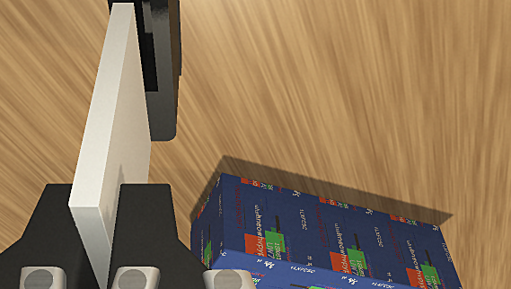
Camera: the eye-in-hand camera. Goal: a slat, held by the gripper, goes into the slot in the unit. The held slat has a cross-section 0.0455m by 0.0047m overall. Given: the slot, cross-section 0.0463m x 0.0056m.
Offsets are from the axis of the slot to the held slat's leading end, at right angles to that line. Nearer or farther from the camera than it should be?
nearer
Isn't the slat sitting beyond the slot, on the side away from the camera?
No
